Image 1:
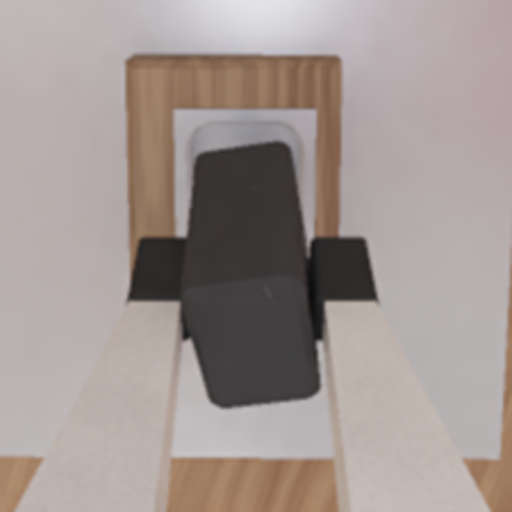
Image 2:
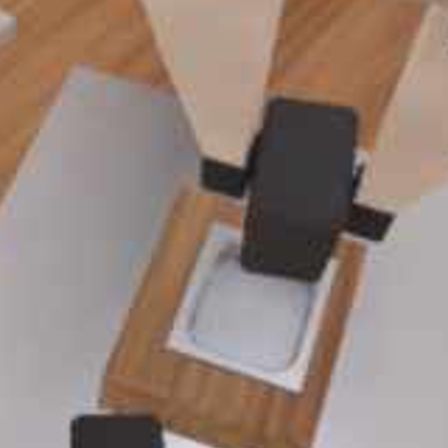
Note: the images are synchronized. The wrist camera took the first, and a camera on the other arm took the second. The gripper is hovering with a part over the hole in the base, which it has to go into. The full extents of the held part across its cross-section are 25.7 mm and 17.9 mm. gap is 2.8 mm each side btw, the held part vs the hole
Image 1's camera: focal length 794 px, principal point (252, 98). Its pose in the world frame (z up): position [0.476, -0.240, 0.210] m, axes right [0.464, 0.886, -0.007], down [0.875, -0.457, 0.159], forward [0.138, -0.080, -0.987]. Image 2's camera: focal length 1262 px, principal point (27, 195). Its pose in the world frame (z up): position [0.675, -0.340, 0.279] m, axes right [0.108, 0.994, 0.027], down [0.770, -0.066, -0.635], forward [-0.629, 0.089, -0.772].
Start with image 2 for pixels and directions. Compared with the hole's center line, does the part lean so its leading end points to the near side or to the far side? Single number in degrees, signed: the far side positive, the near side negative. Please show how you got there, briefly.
If it were straight, the part would be seen about 40° from end-on
It's seen about 20° from end-on
Its rear end leans 40 - 20 = 20° to the near side, so its leading end points to the far side
Final answer: 20
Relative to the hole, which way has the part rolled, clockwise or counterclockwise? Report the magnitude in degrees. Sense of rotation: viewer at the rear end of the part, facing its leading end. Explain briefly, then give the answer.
Across its leading end, its midline runs from (251, 218) to (322, 229)
Matched to the hole, that would run from (252, 212) to (320, 234)
So it's rolled about 10° counterclockwise
Final answer: 10° counterclockwise
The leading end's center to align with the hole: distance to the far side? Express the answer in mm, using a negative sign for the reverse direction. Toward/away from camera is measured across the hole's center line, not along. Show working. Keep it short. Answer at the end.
Image 2: leading end at (286, 223), hole at (254, 302)
Image 1: leading end at (252, 198), hole at (245, 196)
Let g be the gap along the axis, d the offset away from image 2's camera, and s the offset to the right in image 2
s ≈ 1.9 mm
In image 2 it looks 18.4 mm out along the axis: 0.59 g + 0.81 d = 18.4
In image 1 it looks 0.3 mm out along the axis: 0.28 g - 0.96 d - 0.08 s = 0.3
Solving: g = 22.7 mm, d = 6.2 mm
Final answer: -6.2
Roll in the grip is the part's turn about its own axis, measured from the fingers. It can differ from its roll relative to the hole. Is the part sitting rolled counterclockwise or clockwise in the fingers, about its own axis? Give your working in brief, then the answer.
Across its leading end, its midline runs from (251, 218) to (322, 229)
Square in the fingers, that would run from (252, 212) to (320, 234)
So it's rolled about 10° counterclockwise
Final answer: counterclockwise
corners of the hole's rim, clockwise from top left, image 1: (190, 125), (299, 125), (298, 264), (192, 264)
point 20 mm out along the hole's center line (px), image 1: (243, 225)
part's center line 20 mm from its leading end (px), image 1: (252, 271)
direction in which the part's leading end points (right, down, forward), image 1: [-0.01, -0.49, 0.87]
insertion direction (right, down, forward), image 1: [0.01, -0.16, 0.99]
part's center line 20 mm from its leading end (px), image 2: (296, 191)
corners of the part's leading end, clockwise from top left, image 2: (258, 169), (328, 180), (315, 279), (244, 268)
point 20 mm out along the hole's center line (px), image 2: (269, 249)
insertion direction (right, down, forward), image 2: [-0.03, 0.64, 0.77]
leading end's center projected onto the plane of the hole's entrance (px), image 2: (268, 284)
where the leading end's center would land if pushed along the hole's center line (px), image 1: (253, 168)
